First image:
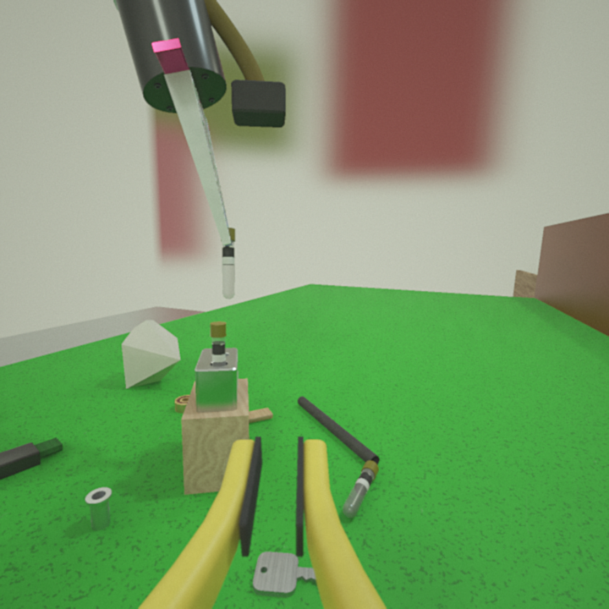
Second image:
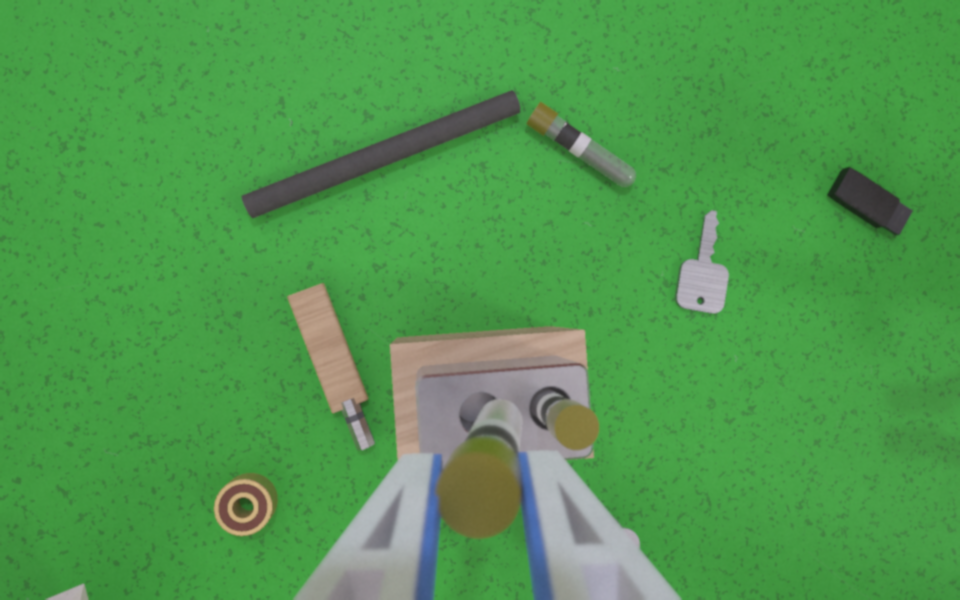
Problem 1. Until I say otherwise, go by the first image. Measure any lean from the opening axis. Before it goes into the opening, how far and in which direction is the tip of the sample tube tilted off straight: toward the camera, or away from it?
11° toward the camera
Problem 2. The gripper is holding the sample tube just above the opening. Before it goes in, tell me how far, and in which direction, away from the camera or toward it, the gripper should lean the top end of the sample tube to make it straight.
11 degrees, toward the camera
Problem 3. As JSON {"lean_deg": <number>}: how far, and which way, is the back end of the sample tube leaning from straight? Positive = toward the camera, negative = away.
{"lean_deg": -11}
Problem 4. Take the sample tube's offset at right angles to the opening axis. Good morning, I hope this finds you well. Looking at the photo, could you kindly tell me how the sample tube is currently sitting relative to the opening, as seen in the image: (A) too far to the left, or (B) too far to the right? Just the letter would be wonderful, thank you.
B
